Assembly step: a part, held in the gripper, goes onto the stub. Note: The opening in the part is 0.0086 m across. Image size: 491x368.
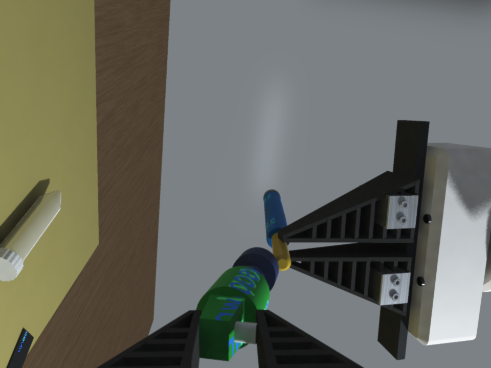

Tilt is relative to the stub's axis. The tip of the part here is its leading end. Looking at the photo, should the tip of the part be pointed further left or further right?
It should be pointed further left.
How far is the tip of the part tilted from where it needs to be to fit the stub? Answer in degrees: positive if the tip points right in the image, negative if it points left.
+9°
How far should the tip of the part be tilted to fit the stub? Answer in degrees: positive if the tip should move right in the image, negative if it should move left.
-9°
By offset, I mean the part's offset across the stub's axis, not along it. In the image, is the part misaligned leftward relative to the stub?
Yes
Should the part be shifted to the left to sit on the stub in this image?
No
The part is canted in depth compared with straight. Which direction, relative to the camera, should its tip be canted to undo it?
Toward the camera
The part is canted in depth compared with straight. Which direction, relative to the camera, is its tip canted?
Away from the camera
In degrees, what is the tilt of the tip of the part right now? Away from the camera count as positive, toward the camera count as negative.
+7°
